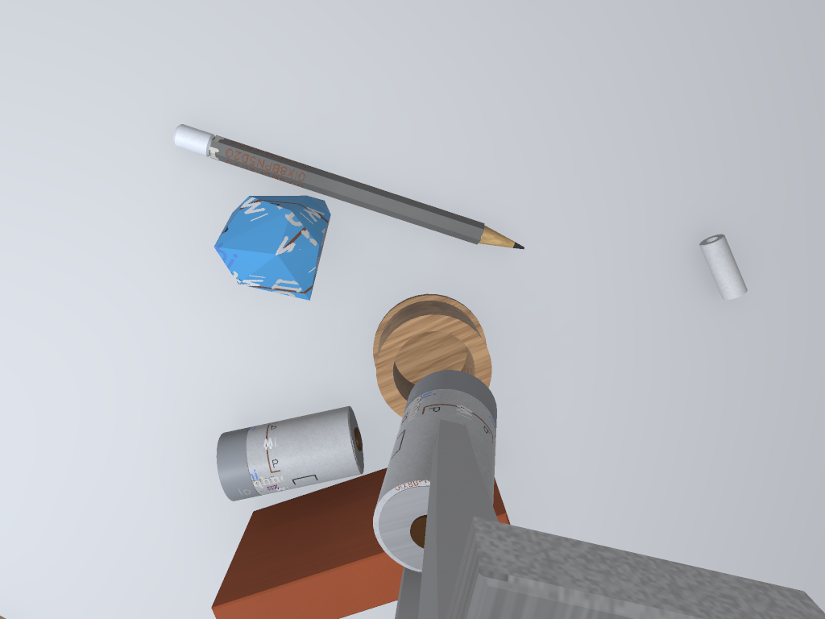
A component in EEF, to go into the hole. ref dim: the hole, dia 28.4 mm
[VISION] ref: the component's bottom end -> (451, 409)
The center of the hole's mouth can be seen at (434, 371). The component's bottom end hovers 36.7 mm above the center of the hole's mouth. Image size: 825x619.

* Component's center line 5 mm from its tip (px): (450, 418)
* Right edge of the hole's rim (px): (474, 362)
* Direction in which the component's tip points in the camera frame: [0.15, -0.38, 0.91]
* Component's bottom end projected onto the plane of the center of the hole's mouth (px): (442, 372)
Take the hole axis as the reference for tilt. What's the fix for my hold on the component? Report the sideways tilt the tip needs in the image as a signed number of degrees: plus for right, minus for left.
-12°
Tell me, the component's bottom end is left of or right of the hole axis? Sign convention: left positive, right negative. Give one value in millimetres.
-2.8
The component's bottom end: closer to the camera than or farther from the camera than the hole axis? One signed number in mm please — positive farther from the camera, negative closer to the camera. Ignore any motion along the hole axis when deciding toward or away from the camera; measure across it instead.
1.0
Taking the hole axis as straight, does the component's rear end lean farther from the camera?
Yes
